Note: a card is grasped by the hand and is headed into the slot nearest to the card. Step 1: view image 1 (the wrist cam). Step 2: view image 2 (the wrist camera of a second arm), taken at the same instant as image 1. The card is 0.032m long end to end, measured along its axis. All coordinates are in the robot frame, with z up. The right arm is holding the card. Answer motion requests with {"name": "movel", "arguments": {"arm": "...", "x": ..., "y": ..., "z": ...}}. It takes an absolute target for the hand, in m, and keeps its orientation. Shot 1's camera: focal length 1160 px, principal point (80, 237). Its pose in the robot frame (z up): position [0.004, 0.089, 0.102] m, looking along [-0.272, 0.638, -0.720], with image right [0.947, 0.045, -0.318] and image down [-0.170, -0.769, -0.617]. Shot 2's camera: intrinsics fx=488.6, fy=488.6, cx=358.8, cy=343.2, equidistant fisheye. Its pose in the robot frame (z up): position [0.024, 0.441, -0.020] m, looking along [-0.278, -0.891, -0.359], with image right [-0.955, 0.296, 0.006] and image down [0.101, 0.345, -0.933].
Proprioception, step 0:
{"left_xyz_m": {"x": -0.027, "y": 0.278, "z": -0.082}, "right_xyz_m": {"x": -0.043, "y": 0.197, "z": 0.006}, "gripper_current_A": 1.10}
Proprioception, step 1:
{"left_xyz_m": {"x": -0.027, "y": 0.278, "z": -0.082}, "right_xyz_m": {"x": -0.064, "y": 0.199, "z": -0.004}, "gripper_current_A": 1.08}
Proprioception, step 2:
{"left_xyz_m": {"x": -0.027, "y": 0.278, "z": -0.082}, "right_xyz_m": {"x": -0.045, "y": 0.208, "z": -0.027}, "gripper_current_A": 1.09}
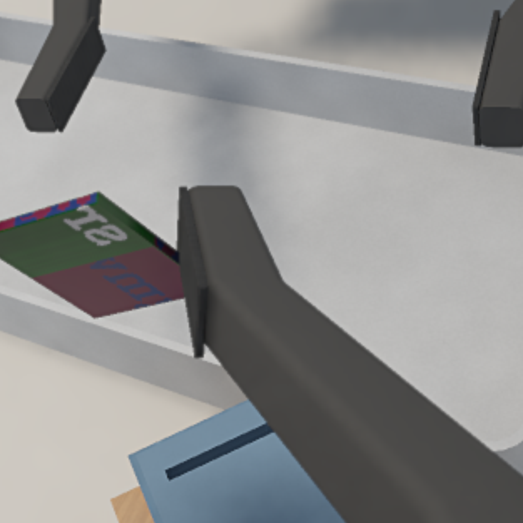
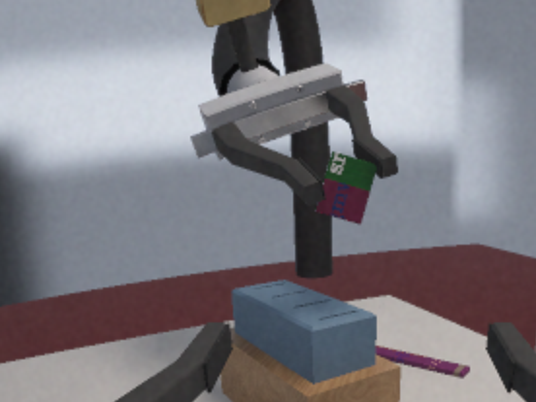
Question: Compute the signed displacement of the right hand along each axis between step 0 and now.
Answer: {"x": -0.002, "y": 0.011, "z": -0.033}
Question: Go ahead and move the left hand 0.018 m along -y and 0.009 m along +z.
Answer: {"name": "movel", "arguments": {"arm": "left", "x": -0.027, "y": 0.260, "z": -0.073}}
